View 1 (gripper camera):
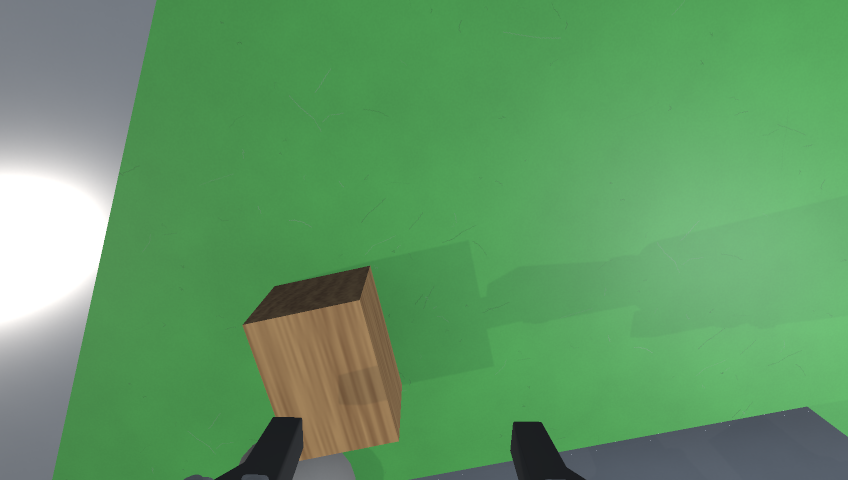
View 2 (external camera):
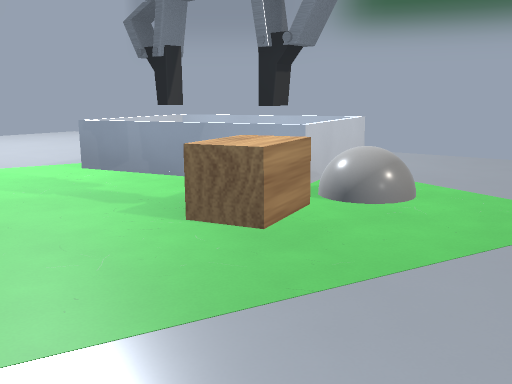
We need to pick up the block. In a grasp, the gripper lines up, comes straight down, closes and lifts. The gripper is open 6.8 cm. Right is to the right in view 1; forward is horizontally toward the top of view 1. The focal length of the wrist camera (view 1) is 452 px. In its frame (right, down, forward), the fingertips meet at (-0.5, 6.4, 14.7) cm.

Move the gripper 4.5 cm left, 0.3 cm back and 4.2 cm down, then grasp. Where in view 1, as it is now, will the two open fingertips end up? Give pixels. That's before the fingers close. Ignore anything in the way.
(218, 372) and (383, 375)

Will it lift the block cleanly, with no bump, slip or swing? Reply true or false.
false

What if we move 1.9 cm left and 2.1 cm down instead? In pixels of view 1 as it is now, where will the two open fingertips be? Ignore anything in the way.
(263, 395) and (448, 398)
